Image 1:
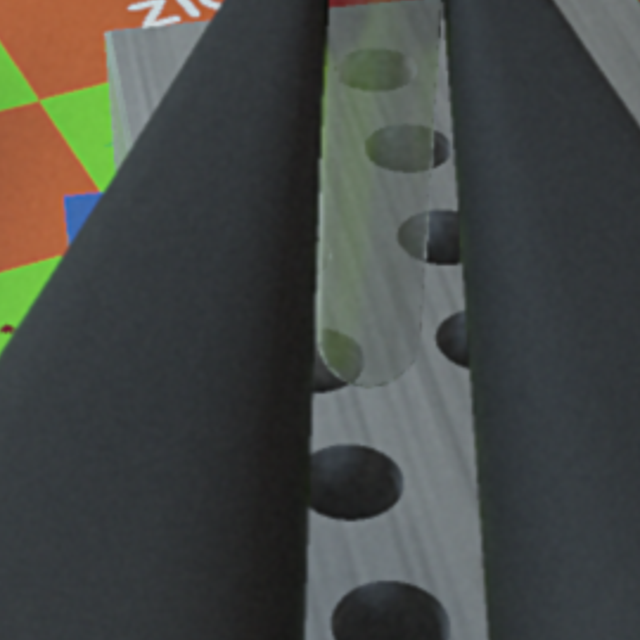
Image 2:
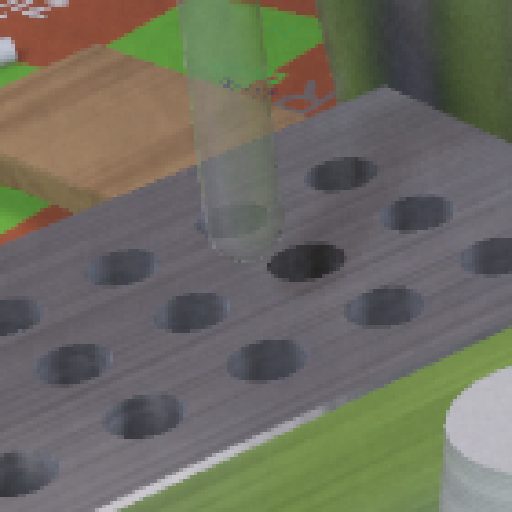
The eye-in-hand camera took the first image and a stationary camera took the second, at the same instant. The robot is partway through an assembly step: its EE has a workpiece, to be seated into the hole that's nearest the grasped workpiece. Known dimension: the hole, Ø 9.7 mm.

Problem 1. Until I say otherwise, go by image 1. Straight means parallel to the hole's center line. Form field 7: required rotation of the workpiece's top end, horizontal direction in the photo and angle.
Left, 2°

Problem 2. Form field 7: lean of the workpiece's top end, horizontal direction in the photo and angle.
Right, 2°

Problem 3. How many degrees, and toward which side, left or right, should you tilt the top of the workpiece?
2 degrees, left

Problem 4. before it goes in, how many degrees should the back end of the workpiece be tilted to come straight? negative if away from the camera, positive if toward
-2°

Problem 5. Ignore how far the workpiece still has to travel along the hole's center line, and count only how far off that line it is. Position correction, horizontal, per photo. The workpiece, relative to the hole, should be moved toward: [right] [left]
Left
